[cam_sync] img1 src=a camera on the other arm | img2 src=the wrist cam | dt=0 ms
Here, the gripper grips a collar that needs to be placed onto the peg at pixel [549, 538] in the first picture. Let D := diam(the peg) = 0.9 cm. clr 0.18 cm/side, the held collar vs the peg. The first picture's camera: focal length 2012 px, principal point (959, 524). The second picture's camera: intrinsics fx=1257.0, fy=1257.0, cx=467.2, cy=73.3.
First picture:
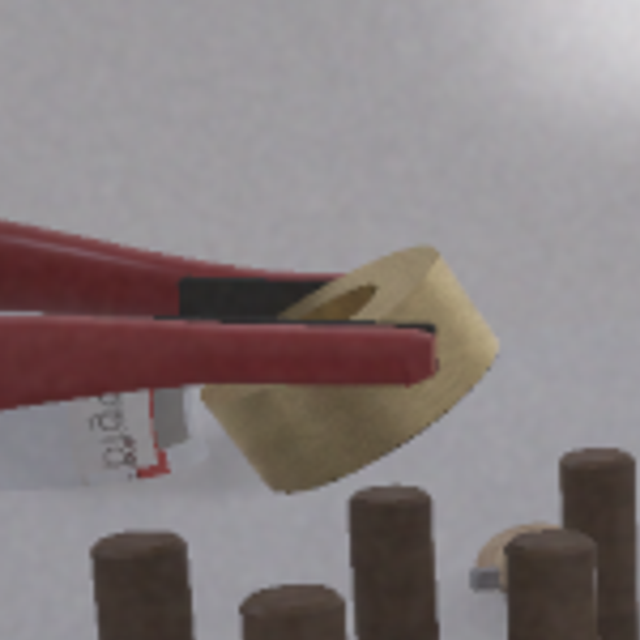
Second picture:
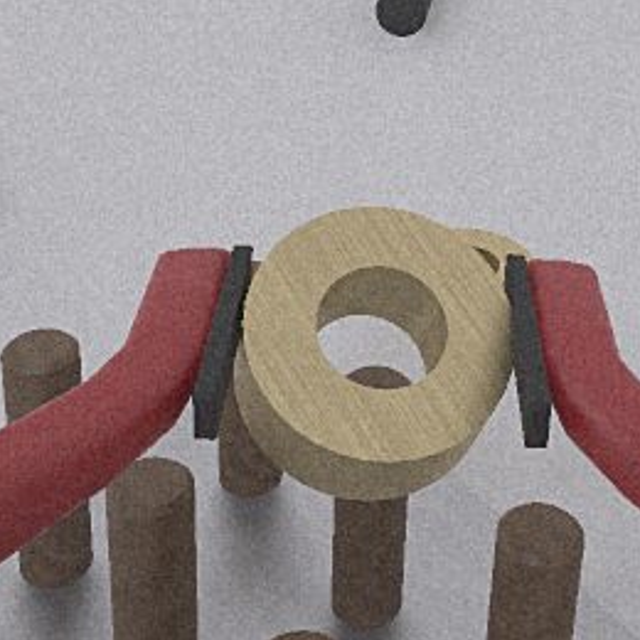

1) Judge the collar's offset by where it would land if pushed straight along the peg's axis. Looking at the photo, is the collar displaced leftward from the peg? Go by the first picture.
Yes
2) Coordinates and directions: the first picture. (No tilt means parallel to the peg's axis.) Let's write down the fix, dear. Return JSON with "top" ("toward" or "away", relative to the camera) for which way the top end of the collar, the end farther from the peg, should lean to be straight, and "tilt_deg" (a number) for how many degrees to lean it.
{"top": "away", "tilt_deg": 8}
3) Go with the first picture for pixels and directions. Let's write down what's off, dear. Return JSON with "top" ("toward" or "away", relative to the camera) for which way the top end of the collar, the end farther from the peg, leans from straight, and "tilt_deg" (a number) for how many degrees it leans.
{"top": "toward", "tilt_deg": 8}
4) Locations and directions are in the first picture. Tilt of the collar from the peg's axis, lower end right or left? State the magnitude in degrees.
30 degrees right
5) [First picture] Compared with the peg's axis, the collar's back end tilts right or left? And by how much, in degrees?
30 degrees left
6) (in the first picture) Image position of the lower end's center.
(384, 413)
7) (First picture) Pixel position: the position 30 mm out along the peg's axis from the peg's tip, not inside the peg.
(538, 239)
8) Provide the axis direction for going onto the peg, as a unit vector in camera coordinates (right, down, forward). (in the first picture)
[-0.01, 0.97, 0.24]
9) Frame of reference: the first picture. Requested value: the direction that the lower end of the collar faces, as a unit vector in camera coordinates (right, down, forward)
[0.45, 0.78, 0.44]
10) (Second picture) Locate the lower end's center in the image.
(364, 372)
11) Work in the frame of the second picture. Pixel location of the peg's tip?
(376, 385)
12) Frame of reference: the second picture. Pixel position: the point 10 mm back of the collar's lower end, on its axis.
(381, 329)
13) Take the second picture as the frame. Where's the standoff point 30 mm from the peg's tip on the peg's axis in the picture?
(386, 155)
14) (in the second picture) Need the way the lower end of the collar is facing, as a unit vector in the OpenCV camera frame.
[-0.22, 0.59, 0.78]
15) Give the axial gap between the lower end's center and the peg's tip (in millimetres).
13.0
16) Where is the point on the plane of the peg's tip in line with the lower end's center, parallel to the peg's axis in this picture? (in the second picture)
(360, 474)
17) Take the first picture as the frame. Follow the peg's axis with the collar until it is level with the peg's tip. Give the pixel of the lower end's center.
(391, 541)
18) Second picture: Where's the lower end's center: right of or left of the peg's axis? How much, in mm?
1.4 mm left
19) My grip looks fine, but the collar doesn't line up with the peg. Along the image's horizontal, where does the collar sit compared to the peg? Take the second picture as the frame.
To the left of it.
